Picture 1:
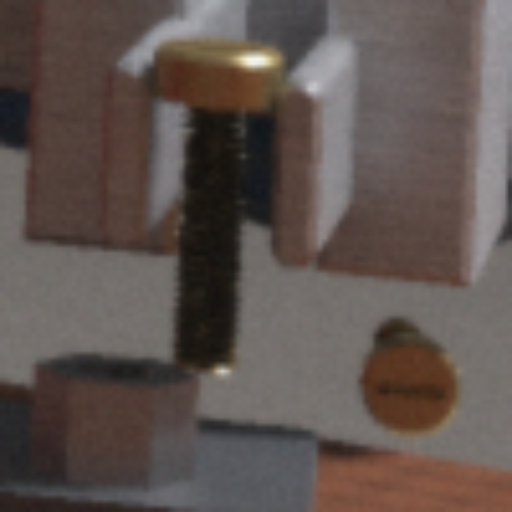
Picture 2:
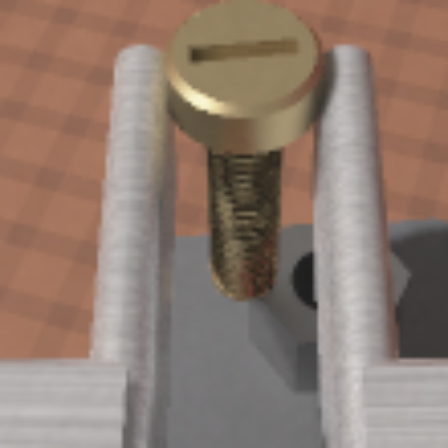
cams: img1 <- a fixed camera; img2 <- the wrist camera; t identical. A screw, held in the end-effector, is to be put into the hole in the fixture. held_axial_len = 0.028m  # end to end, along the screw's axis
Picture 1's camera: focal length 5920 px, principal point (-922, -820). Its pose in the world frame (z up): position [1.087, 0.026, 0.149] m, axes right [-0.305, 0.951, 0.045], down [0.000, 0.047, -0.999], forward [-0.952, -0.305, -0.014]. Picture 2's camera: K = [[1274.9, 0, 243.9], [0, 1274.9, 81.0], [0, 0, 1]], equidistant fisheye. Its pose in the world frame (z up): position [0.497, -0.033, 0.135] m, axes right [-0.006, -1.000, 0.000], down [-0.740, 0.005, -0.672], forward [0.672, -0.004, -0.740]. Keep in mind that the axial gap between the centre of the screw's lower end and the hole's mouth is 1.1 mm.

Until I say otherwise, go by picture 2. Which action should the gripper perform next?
Move the screw 7.6 mm right and 0.6 mm away from the camera. Then guide it straight in.

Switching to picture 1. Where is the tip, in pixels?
(203, 367)

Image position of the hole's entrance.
(116, 370)

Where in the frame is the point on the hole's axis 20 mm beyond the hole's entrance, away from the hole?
(127, 145)

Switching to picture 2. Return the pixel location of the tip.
(244, 274)

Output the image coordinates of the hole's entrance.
(330, 279)

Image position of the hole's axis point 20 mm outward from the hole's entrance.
(344, 134)

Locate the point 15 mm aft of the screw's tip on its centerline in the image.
(244, 168)

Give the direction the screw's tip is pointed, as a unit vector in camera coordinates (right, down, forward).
[0.00, 0.67, 0.74]

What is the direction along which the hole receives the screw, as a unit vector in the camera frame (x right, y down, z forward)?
[0.00, 0.67, 0.74]

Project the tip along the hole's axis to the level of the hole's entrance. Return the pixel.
(244, 281)

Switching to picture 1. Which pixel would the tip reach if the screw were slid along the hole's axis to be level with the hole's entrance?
(203, 379)
